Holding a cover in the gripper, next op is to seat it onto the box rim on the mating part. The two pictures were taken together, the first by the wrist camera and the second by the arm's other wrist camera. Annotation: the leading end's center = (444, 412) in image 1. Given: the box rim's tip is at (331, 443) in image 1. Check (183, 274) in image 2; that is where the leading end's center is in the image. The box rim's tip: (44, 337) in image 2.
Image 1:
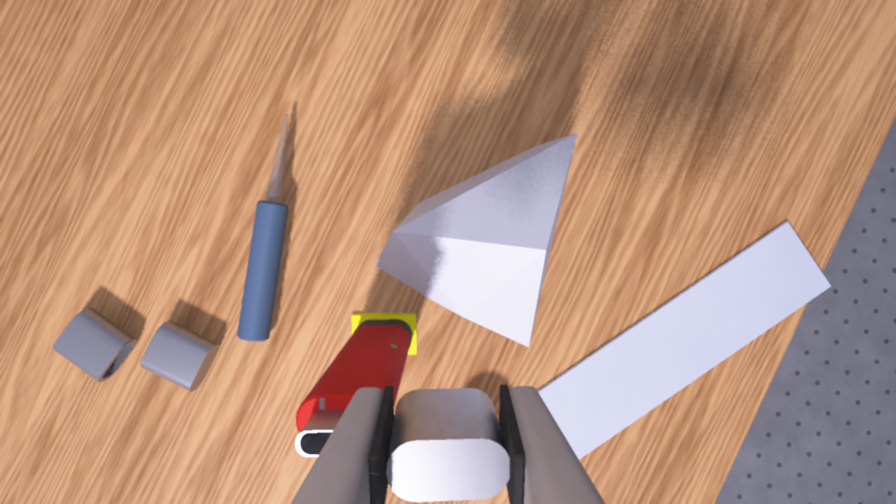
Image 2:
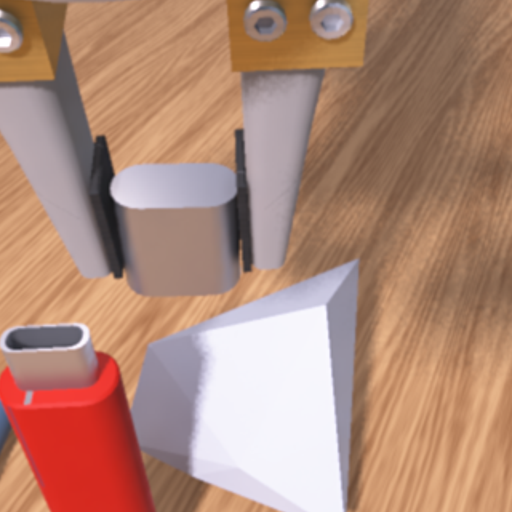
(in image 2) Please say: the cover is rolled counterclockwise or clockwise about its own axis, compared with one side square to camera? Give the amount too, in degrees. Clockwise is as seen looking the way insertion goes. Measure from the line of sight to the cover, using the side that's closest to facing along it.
Clockwise, 6 deg

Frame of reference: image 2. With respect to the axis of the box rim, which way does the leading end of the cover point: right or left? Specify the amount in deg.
Left, 1 deg

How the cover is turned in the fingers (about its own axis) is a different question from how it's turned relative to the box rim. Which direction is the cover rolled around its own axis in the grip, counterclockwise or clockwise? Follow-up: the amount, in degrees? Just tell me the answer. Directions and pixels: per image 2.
0 deg

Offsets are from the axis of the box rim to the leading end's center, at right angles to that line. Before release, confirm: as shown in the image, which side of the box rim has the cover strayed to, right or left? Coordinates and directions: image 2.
Right

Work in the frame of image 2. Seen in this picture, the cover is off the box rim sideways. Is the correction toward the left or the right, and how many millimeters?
Toward the left, 27.2 mm

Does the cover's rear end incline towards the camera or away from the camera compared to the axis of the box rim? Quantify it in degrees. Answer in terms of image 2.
Towards, 3 deg

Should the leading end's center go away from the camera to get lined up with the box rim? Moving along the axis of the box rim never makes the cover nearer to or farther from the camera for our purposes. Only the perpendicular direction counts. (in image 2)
No

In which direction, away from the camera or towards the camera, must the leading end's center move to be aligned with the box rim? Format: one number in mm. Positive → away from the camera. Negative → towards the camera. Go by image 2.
-2.2
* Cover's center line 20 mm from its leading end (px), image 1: (448, 463)
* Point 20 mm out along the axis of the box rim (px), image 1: (307, 493)
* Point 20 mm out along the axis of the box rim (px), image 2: (17, 259)
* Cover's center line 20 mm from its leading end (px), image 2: (176, 195)
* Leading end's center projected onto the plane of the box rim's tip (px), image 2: (186, 294)
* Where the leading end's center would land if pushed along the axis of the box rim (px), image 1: (444, 403)

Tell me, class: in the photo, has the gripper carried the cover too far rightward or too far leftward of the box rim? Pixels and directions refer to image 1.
It has carried it too far rightward.

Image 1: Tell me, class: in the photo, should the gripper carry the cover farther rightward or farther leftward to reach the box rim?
It should carry it farther leftward.

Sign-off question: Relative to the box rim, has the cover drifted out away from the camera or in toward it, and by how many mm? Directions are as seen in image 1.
In toward the camera, 15.6 mm

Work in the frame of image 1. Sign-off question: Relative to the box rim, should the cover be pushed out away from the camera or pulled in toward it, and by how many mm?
Out away from the camera, 15.6 mm
